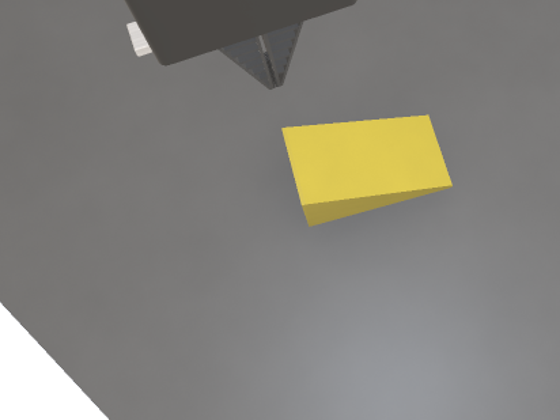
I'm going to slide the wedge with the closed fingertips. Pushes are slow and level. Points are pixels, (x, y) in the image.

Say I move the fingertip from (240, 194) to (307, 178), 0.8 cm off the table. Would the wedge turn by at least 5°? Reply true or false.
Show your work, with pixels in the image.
In the image, it goes mostly right.
The center of mass is at (349, 167).
The push's line passes through the center of mass.
Pushing right, through the center of mass, slides it with almost no turn.
Answer: false
